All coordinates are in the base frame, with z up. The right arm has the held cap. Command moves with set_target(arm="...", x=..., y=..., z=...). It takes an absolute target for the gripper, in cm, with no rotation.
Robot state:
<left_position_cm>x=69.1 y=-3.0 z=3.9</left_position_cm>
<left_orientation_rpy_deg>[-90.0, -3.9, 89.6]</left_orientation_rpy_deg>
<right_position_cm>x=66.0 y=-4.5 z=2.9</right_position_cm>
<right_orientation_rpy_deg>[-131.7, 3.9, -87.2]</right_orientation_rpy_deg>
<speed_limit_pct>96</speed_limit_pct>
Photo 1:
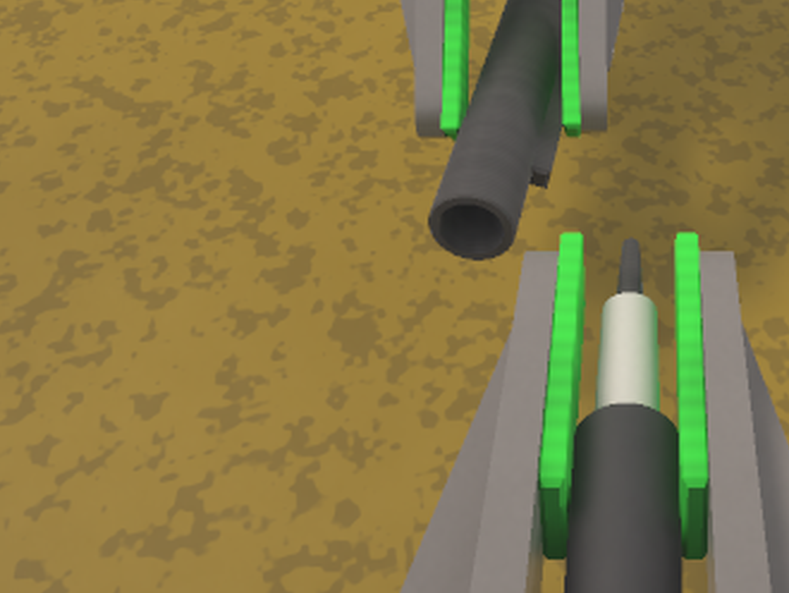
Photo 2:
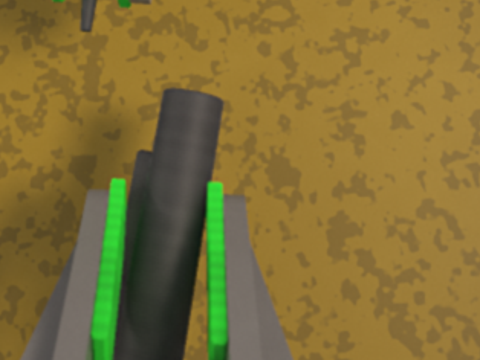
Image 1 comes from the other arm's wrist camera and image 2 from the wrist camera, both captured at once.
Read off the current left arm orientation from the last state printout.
[-90.0, -3.9, 89.6]
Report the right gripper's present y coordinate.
-4.5
